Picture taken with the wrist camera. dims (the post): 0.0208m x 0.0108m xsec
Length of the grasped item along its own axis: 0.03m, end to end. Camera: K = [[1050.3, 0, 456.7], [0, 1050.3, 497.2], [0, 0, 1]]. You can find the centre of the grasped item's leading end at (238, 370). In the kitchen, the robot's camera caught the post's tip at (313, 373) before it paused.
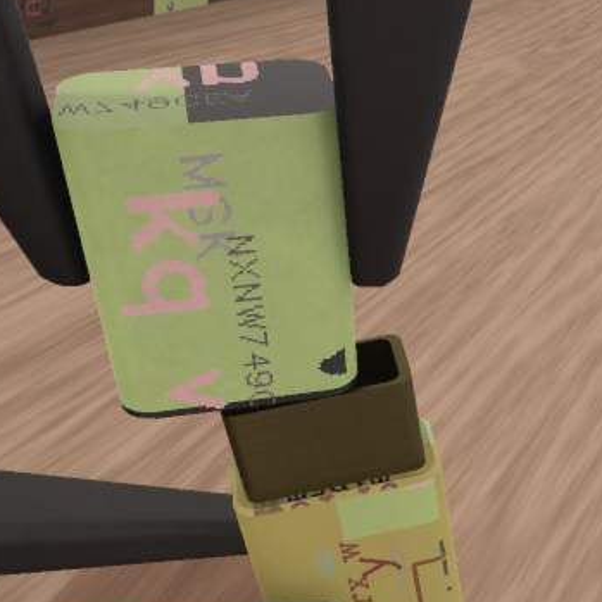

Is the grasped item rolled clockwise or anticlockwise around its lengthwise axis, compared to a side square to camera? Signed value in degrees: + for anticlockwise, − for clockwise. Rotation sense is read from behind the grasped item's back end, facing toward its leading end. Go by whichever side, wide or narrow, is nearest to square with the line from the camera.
0
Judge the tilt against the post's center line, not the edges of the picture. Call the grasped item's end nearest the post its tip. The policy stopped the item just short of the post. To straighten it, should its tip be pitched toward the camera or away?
Its tip should be pitched toward the camera.
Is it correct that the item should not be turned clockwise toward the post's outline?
No
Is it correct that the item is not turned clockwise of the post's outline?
Yes
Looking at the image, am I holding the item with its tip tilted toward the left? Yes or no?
Yes
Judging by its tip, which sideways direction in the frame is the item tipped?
Left
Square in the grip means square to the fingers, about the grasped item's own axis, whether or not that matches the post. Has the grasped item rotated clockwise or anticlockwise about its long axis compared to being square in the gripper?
anticlockwise
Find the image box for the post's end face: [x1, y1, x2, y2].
[218, 332, 413, 419]
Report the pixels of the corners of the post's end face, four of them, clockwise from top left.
(218, 367), (398, 332), (413, 380), (219, 419)
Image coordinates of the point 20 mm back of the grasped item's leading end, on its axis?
(212, 197)
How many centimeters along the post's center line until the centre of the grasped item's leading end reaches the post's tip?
0.17 cm
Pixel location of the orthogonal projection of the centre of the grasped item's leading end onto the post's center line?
(310, 360)
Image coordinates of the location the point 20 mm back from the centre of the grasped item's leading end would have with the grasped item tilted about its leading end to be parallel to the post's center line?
(188, 195)
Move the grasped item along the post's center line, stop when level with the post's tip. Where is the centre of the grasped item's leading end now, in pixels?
(242, 384)
